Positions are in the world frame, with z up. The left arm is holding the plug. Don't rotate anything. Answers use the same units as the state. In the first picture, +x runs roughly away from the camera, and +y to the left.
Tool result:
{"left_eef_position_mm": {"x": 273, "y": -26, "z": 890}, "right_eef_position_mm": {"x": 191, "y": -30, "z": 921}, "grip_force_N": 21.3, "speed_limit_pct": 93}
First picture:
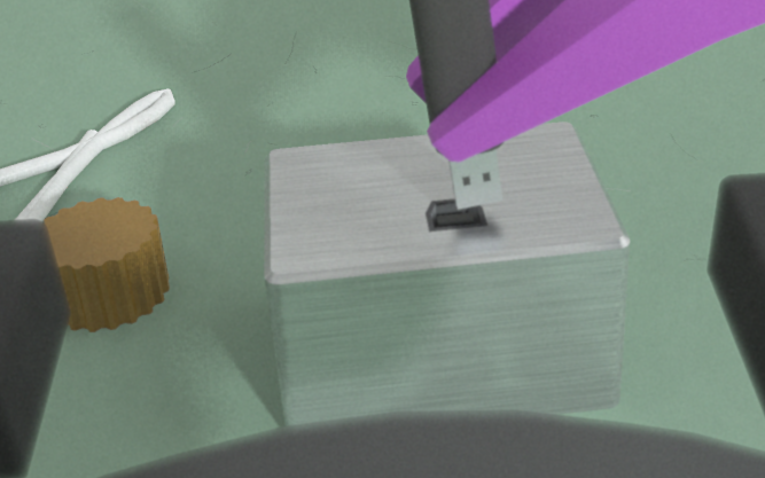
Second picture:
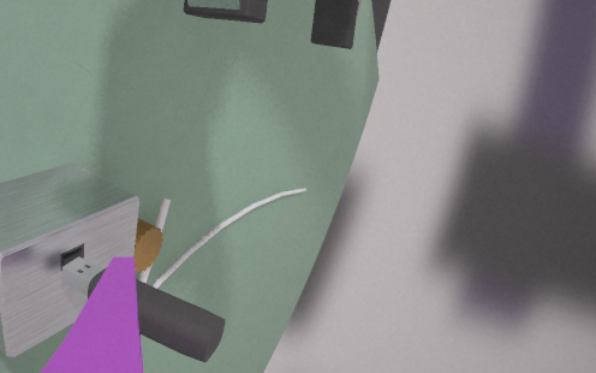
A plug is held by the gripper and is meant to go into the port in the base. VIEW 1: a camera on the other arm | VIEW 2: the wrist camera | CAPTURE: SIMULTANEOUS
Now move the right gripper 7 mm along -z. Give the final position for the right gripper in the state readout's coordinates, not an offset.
{"x": 191, "y": -30, "z": 914}
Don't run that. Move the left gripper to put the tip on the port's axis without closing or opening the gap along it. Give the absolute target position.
{"x": 272, "y": -22, "z": 890}
